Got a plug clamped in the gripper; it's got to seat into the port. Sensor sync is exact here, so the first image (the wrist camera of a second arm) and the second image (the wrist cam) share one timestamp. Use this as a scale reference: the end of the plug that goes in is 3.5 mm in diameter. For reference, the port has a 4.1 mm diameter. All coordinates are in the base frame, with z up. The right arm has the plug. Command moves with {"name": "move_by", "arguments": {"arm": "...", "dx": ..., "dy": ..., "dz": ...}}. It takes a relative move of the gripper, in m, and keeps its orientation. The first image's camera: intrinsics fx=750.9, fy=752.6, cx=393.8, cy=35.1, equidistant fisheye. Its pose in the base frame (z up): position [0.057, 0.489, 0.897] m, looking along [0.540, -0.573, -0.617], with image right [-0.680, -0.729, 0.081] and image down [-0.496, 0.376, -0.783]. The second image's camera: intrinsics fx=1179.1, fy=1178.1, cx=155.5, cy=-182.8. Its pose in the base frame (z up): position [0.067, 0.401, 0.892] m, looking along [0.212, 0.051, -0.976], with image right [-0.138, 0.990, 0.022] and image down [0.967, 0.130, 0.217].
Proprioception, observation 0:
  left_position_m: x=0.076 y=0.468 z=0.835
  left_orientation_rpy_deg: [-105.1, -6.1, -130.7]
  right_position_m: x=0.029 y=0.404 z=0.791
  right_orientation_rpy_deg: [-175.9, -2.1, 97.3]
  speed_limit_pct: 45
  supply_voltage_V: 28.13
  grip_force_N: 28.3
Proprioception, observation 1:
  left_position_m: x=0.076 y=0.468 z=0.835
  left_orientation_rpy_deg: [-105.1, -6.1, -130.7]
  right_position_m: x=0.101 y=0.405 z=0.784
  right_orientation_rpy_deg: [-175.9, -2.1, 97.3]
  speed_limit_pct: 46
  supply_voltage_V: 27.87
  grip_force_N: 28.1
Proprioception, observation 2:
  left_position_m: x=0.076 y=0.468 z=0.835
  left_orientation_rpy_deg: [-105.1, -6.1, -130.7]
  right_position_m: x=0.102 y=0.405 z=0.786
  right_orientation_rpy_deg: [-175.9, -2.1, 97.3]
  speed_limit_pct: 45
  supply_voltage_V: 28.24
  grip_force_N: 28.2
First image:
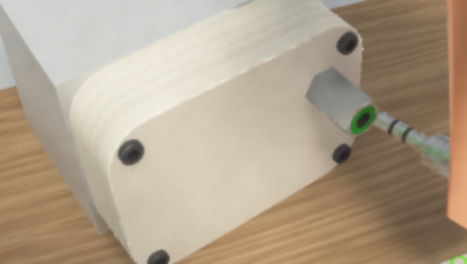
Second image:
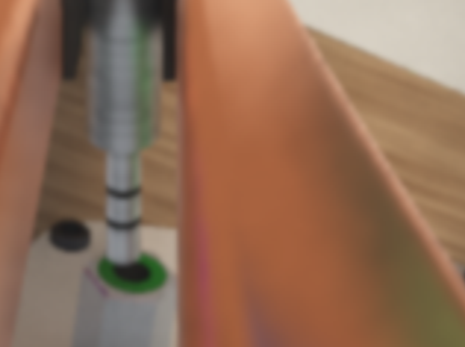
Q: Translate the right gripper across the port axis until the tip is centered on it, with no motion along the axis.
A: {"name": "move_by", "arguments": {"arm": "right", "dx": 0.000, "dy": 0.001, "dz": -0.002}}
